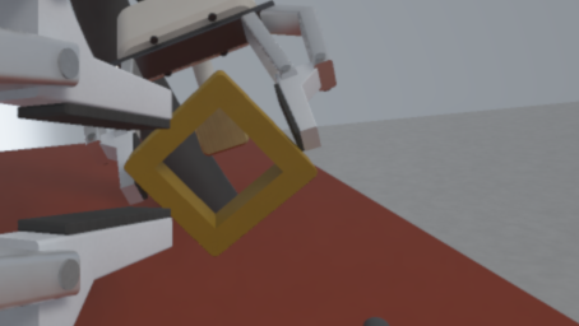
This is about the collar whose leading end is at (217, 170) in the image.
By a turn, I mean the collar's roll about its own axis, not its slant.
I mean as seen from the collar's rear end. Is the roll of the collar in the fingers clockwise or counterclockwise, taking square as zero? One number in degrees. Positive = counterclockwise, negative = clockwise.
-25
